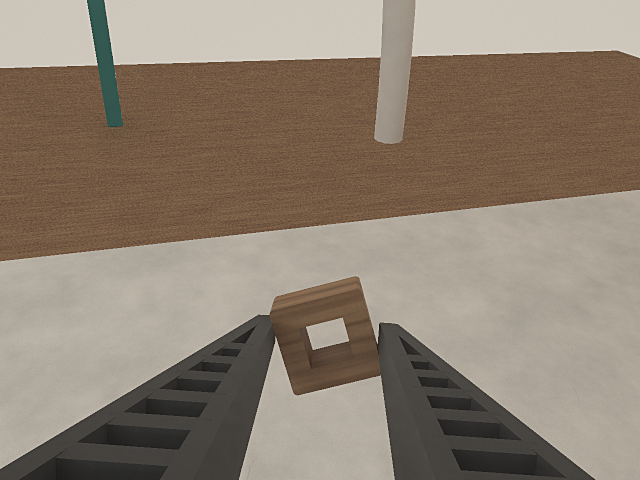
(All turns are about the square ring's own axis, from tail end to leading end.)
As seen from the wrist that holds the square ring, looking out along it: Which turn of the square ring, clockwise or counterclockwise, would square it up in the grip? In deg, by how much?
19° clockwise

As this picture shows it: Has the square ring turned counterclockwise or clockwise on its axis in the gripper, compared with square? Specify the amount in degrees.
19° counterclockwise

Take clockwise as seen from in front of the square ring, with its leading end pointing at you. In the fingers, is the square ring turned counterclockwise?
no

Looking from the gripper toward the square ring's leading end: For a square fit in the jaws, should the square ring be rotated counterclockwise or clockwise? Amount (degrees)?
19° clockwise
